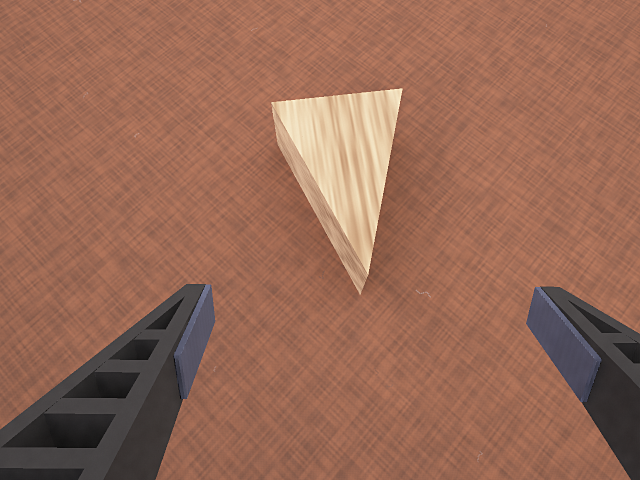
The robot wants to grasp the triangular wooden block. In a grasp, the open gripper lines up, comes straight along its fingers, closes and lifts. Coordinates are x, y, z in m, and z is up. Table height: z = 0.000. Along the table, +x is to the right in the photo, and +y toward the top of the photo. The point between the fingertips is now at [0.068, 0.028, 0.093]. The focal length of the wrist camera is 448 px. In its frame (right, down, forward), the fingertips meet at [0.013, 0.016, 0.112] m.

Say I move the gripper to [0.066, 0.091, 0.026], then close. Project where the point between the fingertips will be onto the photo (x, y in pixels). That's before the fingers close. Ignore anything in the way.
[345, 193]

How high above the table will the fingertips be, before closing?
0.026 m

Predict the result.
It's held firmly, and lifts cleanly.

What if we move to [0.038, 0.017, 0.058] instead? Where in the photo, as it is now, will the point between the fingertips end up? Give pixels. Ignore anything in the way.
[266, 360]

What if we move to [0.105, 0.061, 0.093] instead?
[501, 185]

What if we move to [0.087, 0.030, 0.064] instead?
[422, 314]

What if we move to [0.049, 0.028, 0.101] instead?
[293, 297]

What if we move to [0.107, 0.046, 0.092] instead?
[514, 235]

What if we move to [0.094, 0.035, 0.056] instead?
[437, 305]

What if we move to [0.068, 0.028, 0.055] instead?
[358, 327]
